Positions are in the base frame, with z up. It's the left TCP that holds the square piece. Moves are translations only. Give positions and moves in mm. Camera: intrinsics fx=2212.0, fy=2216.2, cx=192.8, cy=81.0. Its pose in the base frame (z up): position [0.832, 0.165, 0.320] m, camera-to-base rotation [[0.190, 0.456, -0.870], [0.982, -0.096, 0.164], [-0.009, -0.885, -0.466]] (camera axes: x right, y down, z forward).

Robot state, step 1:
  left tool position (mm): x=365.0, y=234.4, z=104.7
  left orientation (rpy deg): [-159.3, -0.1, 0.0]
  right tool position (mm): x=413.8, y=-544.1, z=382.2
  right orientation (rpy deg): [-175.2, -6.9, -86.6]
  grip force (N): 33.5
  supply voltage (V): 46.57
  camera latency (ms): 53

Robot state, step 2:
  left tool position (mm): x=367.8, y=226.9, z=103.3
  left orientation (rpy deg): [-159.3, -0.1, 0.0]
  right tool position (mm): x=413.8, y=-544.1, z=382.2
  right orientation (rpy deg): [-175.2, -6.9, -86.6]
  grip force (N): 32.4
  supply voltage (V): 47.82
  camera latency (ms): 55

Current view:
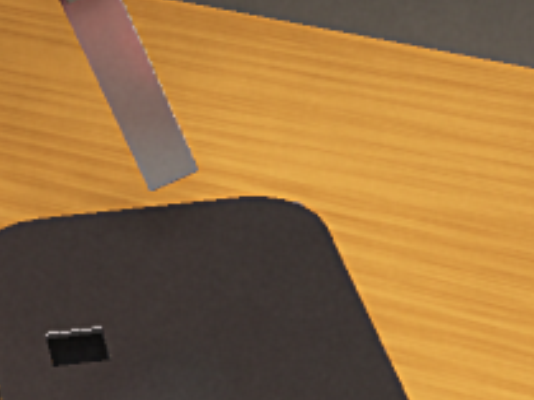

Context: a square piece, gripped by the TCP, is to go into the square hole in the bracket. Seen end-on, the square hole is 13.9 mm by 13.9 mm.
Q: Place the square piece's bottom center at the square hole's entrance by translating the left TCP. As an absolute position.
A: x=392.3, y=199.2, z=71.4
